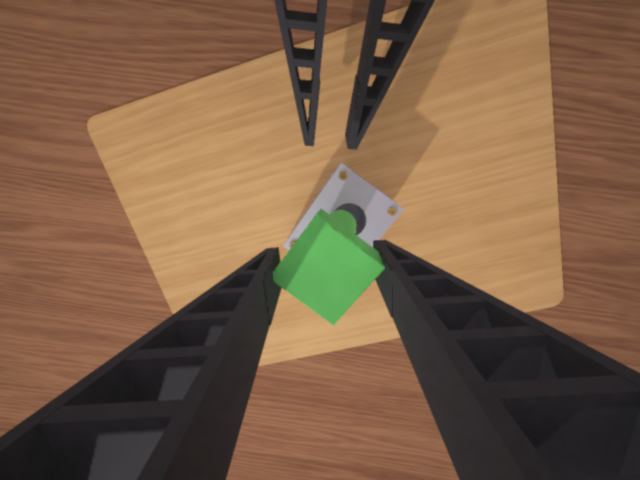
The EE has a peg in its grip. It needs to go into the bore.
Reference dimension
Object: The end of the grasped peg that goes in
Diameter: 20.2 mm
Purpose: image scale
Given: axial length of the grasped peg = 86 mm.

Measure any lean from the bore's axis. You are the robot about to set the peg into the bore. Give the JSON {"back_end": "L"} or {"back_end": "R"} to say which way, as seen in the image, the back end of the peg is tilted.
{"back_end": "L"}
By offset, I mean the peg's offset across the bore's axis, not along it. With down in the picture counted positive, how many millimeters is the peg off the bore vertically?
2 mm
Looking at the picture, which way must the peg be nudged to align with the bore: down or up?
Up
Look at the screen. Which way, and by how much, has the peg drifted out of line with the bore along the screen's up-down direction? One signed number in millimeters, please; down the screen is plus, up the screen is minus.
+2 mm
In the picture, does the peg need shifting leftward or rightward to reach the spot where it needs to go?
It needs shifting rightward.
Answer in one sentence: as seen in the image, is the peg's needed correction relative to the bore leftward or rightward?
Its needed correction is rightward.
